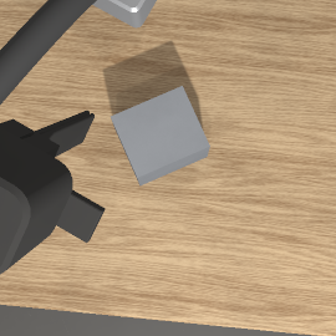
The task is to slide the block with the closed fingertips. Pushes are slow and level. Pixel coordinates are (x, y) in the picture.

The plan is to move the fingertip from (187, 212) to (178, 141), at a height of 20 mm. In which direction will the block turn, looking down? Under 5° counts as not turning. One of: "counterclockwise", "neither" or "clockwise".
counterclockwise
